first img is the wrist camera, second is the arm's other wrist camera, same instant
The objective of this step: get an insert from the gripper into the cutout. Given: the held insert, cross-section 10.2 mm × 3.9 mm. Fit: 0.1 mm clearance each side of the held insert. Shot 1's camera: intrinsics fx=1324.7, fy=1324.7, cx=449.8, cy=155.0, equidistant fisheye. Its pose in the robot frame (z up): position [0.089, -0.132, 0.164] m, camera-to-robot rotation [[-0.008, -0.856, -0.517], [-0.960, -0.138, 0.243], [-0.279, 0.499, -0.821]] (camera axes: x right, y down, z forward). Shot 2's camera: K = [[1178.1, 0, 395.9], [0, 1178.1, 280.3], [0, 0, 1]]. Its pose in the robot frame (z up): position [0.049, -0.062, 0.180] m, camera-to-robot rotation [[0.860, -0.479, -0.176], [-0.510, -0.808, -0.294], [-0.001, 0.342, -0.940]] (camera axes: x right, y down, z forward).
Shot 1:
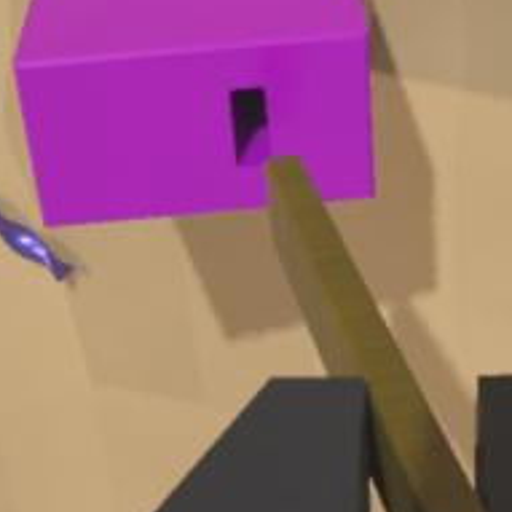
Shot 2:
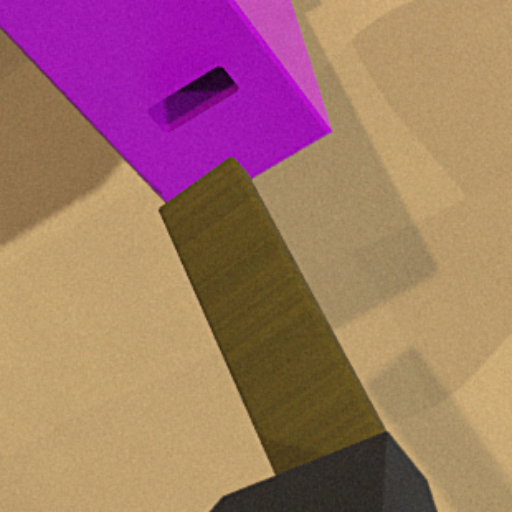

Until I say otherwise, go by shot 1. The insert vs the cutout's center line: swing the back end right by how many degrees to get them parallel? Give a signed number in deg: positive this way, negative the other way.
-8
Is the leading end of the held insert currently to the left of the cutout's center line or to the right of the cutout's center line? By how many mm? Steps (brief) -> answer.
Tip at [285, 199], cutout at [250, 128]
Gap along the axis ≈ 12.2 mm
Pushed straight in, it lands at [279, 142]
Its miss has a component of 27.9 px right
Scale that way ≈ 8.69 px/mm
Offset = 27.9 / 8.69 = 3.2 mm
Final answer: 3.2 mm right
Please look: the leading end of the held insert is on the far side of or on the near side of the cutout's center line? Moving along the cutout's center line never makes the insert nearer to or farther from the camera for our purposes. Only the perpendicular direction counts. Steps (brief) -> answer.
Shot 1: tip at [285, 199], cutout at [250, 128]
Shot 2: tip at [203, 190], cutout at [193, 100]
Let g be the gap along the axis, d the offset away from shot 1's camera, and s the offset to the right in shot 1
s ≈ 3.2 mm
In shot 1 it looks 7.9 mm out along the axis: 0.49 g + 0.87 d - 0.02 s = 7.9
In shot 2 it looks -0.6 mm across the axis (right is positive): -0.9 d + 0.44 s = -0.6
Solving: g = 12.3 mm, d = 2.2 mm
Final answer: Far side
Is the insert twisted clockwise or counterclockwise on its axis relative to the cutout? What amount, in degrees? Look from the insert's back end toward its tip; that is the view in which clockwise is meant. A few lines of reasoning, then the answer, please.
Across its tip, its midline runs from [267, 202] to [303, 196]
Matched to the cutout, that would run from [267, 202] to [303, 196]
So it's rolled about 0°
Final answer: 0 deg
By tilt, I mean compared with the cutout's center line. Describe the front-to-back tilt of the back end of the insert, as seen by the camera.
Leaning toward the camera
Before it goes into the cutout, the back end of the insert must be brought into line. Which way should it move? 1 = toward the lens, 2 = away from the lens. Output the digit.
2
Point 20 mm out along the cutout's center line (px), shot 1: [257, 225]
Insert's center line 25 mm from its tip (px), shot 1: [335, 307]
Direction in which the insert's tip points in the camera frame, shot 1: [-0.29, -0.36, 0.89]
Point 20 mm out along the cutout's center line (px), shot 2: [211, 206]
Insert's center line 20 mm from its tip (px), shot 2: [262, 312]
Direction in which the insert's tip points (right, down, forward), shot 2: [-0.40, -0.65, 0.64]
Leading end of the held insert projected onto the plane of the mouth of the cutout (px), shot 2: [192, 128]
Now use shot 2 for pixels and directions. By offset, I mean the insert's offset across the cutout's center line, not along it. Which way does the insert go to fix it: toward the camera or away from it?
Toward the camera, 3.9 mm.
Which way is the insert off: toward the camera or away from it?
Away from the camera, 3.9 mm.
